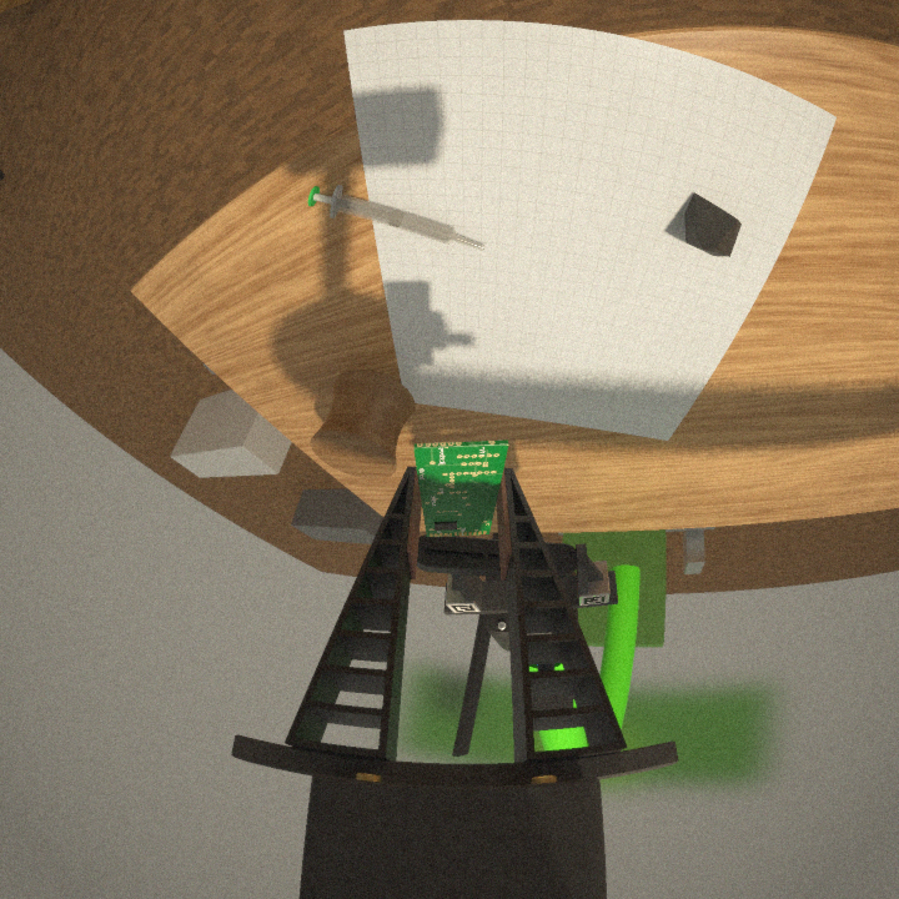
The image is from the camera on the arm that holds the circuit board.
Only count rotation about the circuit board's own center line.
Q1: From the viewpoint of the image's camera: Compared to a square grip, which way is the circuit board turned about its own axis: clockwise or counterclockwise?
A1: counterclockwise
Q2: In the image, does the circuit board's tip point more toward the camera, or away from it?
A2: away
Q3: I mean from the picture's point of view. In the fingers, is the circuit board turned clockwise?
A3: no
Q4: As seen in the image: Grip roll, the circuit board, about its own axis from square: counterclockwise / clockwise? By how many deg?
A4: counterclockwise, 4 deg
